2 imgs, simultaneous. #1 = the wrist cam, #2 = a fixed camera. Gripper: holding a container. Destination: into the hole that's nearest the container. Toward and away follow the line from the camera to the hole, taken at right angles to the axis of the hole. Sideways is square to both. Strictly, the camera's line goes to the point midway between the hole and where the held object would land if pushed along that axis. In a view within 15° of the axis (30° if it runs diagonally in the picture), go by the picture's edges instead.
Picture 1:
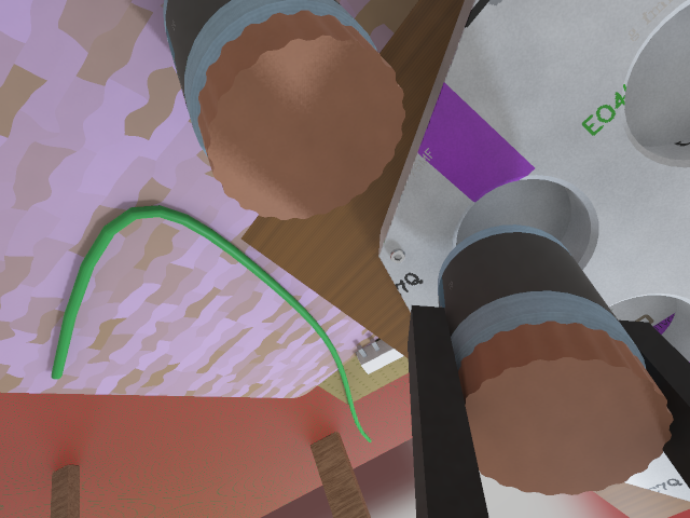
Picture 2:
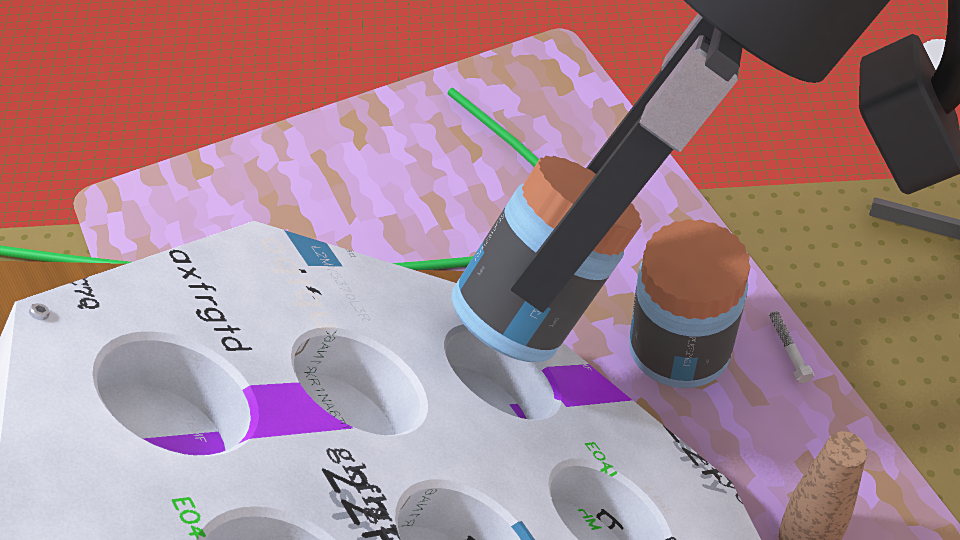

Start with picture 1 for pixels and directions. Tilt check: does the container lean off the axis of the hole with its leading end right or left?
Right
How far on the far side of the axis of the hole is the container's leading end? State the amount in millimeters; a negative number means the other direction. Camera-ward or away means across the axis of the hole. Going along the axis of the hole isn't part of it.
3.9
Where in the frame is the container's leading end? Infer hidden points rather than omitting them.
(503, 281)
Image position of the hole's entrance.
(522, 243)
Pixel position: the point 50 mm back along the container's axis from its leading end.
(538, 381)
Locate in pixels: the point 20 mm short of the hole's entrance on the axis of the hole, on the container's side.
(539, 269)
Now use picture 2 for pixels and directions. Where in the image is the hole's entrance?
(503, 370)
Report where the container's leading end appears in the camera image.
(501, 324)
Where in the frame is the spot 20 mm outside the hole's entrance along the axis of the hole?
(529, 333)
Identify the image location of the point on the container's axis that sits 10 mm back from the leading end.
(514, 305)
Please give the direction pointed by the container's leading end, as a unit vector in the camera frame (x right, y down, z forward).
[-0.49, 0.76, 0.42]
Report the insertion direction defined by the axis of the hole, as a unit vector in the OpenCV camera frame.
[-0.48, 0.75, 0.46]
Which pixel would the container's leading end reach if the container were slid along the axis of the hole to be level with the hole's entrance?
(486, 347)
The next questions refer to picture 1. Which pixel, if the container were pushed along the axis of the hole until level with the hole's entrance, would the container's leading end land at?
(495, 265)
